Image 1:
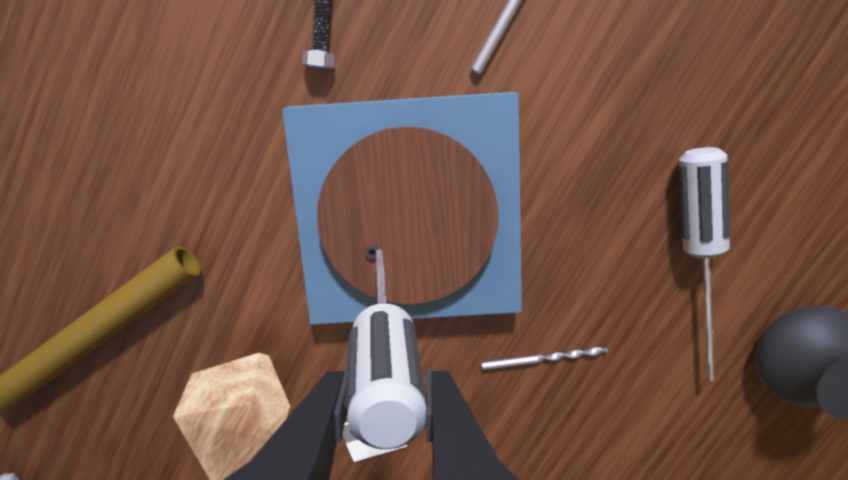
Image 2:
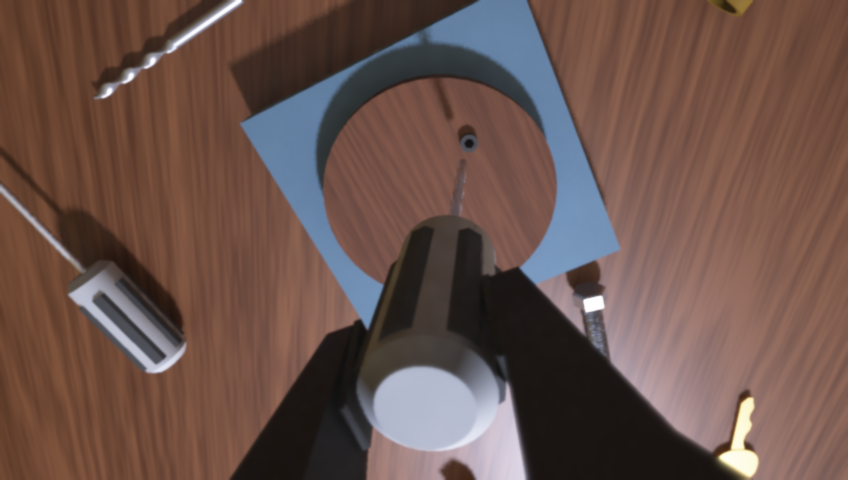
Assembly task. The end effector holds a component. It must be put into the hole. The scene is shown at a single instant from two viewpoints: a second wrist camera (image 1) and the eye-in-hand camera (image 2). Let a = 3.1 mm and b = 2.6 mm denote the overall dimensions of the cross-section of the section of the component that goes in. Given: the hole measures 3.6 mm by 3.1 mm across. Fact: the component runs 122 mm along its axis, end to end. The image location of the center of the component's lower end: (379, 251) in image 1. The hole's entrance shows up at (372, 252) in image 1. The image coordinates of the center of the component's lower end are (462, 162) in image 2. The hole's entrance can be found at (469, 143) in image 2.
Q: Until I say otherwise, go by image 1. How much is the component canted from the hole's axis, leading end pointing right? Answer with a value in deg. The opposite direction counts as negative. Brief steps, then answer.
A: Leading end at (379, 251)
50 mm back along its center line: (381, 300)
If it were straight, that would be at (369, 293)
The difference has a component of 13.7 px right
At about 2.72 px/mm, that's 13.7 / 2.72 = 5.0 mm
Its tail end leans asin(5.0 / 50) = 6° that way, so its leading end points left
Answer: -6
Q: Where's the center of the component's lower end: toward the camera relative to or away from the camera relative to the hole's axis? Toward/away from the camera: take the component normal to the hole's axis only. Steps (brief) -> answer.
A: Image 1: leading end at (379, 251), hole at (372, 252)
Image 2: leading end at (462, 162), hole at (469, 143)
Let g be the gap along the axis, d the offset away from image 1's camera, and s the offset to the right in image 1
s ≈ 3.1 mm
In image 1 it looks -1.3 mm out along the axis: 0.32 g + 0.95 d - 0.02 s = -1.3
In image 2 it looks 5.5 mm out along the axis: 0.27 g - 0.95 d - 0.16 s = 5.5
Solving: g = 8.1 mm, d = -4.0 mm
Answer: Toward
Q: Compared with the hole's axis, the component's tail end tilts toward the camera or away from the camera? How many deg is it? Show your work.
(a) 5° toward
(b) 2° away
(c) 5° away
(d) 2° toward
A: Leading end at (379, 251)
50 mm back along its center line: (381, 300)
If it were straight, that would be at (369, 293)
The difference has a component of 3.5 px away from the camera
At about 2.52 px/mm, that's 3.5 / 2.52 = 1.4 mm
Its tail end leans asin(1.4 / 50) = 2° that way, so its leading end points toward the camera
Answer: b
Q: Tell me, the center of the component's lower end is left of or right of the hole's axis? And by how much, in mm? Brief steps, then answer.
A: Leading end at (379, 251), hole at (372, 252)
Gap along the axis ≈ 8.0 mm
Pushed straight in, it lands at (380, 246)
Its miss has a component of 6.8 px right
Scale that way ≈ 2.16 px/mm
Offset = 6.8 / 2.16 = 3.1 mm
Answer: Right, 3.1 mm
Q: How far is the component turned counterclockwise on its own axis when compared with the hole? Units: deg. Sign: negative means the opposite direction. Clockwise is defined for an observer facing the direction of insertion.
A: -4
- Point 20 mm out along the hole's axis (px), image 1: (368, 267)
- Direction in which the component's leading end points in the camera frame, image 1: [-0.09, -0.34, 0.94]
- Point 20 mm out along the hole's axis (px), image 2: (473, 160)
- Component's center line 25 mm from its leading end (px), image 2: (458, 186)
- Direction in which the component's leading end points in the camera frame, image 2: [0.10, -0.40, 0.91]
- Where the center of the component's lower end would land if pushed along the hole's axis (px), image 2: (461, 155)
